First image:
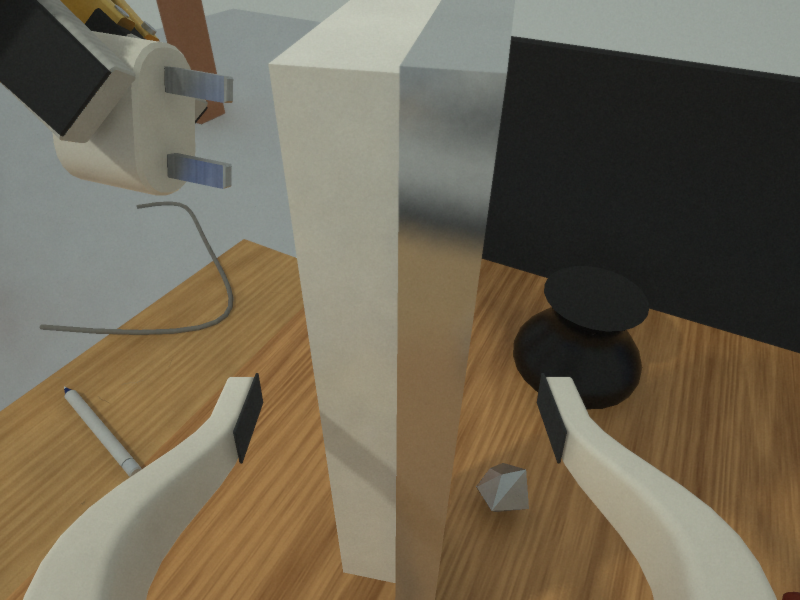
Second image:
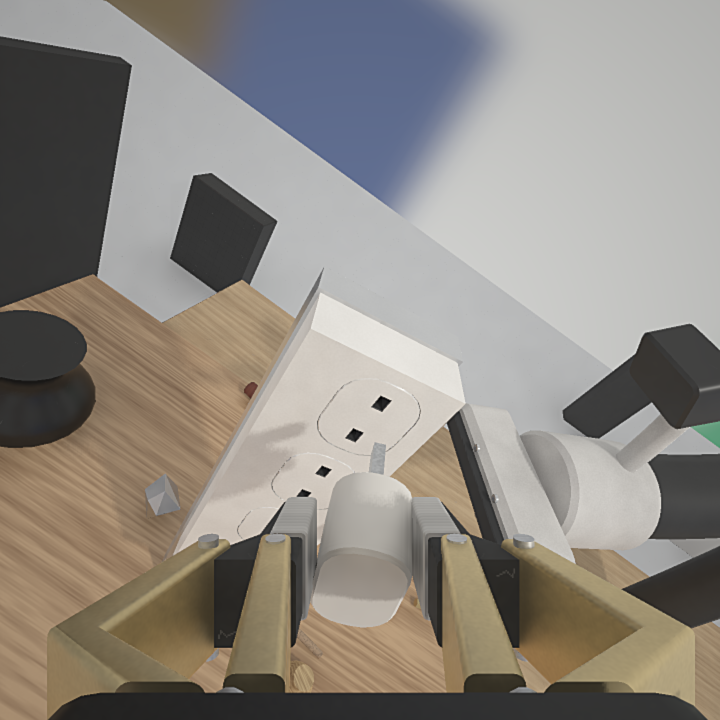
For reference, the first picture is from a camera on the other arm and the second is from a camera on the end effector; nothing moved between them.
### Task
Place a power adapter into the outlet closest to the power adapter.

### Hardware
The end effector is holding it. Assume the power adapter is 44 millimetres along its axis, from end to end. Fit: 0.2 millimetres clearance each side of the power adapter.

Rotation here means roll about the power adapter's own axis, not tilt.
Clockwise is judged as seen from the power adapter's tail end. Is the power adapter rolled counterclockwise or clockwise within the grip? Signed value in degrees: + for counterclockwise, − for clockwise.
-11

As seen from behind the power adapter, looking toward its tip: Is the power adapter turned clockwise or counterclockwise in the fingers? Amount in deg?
clockwise, 11°

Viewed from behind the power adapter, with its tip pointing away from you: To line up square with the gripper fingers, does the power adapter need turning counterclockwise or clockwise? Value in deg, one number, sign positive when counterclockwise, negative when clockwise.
11

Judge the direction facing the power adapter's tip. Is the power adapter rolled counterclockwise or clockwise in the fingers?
counterclockwise
